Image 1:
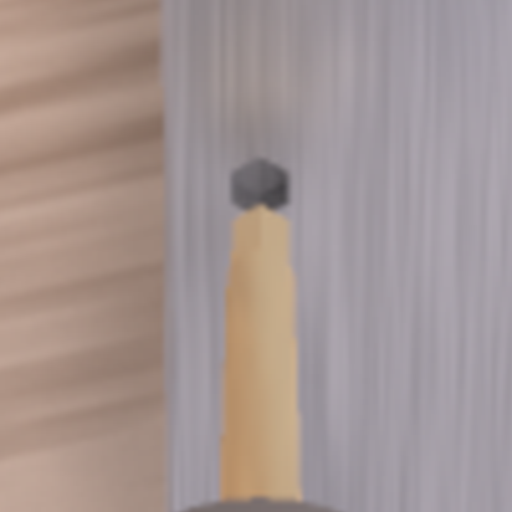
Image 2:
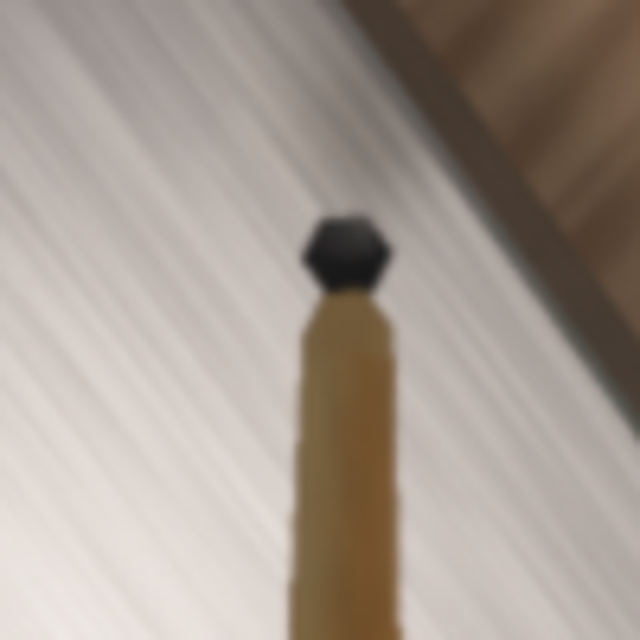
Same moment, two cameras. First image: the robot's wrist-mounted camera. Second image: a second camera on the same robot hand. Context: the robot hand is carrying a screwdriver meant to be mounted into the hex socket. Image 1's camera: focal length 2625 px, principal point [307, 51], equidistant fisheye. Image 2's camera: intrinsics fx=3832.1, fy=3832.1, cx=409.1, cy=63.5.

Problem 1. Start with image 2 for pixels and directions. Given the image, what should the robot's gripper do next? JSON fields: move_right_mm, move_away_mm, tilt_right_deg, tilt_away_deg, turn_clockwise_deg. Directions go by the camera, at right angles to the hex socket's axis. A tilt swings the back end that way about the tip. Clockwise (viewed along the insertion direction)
{"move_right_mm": -0.1, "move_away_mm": -0.2, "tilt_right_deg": 0, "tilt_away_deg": 0, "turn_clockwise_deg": 0}
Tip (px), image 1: [260, 233]
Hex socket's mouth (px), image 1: [260, 187]
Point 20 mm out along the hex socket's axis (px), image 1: [259, 274]
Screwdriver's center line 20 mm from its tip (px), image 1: [260, 331]
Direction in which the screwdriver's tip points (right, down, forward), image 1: [-0.02, -0.27, 0.96]
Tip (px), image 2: [347, 329]
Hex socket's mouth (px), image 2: [346, 255]
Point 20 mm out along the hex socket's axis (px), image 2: [346, 382]
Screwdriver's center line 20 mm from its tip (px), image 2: [346, 470]
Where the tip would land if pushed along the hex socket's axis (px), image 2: [347, 258]
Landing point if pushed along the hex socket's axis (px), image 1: [260, 185]
